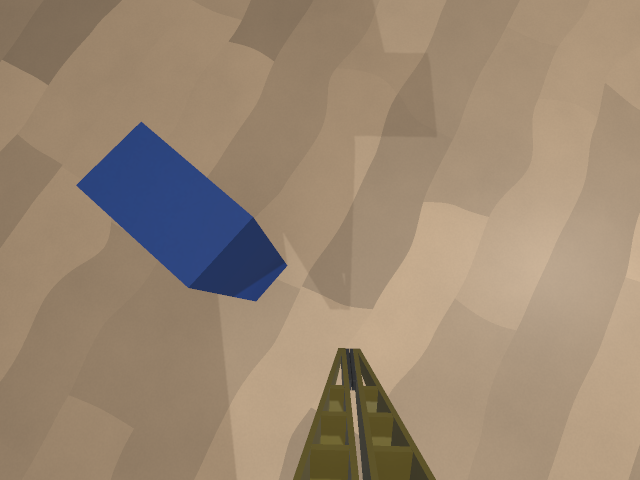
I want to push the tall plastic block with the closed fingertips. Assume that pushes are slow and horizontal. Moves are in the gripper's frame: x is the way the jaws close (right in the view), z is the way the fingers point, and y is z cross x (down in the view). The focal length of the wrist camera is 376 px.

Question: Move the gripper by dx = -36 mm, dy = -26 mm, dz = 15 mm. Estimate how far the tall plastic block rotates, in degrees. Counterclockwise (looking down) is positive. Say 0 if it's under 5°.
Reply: 0

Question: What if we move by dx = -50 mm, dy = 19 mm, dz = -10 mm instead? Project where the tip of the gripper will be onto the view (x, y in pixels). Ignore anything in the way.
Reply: [208, 412]
